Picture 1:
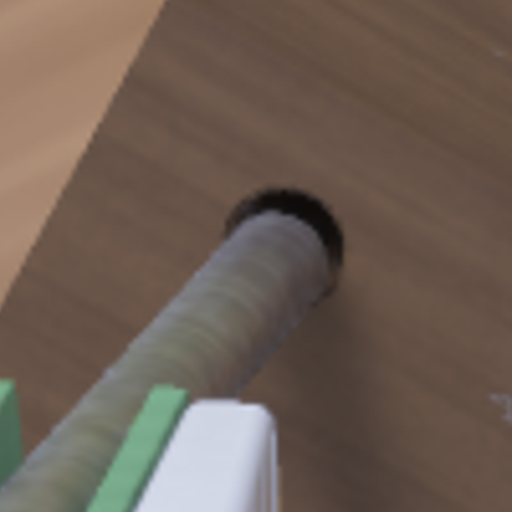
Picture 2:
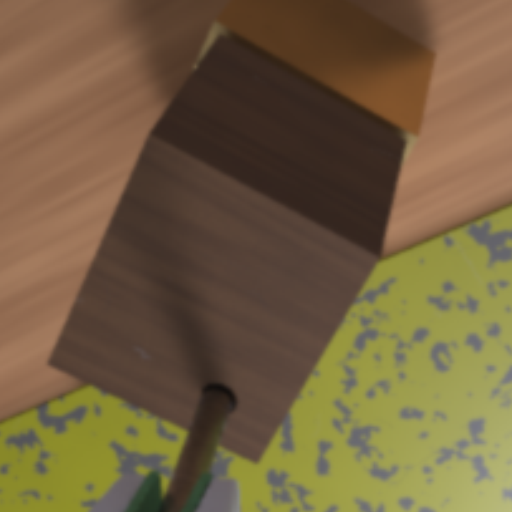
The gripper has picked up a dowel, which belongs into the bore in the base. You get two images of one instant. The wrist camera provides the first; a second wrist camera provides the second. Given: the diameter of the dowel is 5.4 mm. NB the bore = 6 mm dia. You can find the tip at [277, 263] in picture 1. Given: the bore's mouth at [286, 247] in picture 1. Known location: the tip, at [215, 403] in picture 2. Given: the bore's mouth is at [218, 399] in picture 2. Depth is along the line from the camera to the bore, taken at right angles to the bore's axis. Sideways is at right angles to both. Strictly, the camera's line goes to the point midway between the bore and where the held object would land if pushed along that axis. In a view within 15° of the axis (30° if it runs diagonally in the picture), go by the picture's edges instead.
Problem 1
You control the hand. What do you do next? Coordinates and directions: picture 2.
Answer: It's lined up and straight, so guide it straight in.

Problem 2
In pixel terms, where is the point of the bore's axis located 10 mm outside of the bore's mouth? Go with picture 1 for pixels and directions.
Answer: [236, 310]

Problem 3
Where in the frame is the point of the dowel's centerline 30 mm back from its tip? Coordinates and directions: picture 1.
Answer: [96, 473]

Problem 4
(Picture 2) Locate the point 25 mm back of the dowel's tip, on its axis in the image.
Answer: [185, 491]

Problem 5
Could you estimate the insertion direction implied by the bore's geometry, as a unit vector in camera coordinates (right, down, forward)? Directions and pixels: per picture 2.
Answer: [0.04, -0.58, 0.81]

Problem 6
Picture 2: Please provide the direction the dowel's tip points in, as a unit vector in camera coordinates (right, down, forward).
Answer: [0.02, -0.58, 0.81]

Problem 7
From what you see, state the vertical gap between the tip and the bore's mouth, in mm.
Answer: 2 mm

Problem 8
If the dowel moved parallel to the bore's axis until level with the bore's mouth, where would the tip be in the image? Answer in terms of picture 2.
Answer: [217, 398]

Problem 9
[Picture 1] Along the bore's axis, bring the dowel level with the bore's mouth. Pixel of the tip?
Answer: [286, 252]
